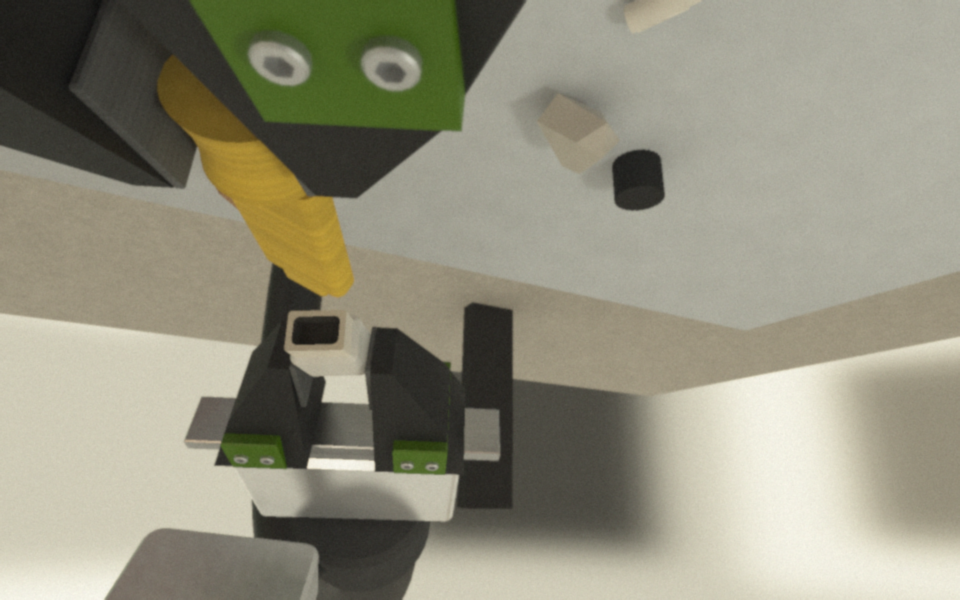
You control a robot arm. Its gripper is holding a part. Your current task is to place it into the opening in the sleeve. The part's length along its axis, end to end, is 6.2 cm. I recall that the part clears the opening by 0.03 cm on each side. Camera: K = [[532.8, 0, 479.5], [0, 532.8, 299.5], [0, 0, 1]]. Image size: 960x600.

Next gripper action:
Swing the part's rear end 8° left, pivoting on its tip. Turn it 29° counterclockwise, as seen from its rear end. Move the part 3 mm left and 9 mm down in the image. Then push it straight in.

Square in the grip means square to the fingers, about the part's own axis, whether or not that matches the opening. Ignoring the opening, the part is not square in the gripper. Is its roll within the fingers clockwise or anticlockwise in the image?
Clockwise

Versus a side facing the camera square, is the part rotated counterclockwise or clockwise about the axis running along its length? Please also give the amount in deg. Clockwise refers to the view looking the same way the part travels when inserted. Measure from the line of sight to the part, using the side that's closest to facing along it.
Counterclockwise, 35°

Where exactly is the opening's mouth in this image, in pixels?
(315, 330)

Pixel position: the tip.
(314, 276)

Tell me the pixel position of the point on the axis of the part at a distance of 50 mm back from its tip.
(256, 143)

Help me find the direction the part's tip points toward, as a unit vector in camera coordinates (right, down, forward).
[-0.11, 0.37, 0.92]

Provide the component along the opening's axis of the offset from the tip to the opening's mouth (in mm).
14 mm

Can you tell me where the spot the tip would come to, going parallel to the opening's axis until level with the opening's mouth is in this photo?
(330, 297)

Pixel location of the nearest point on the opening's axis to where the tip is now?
(297, 312)
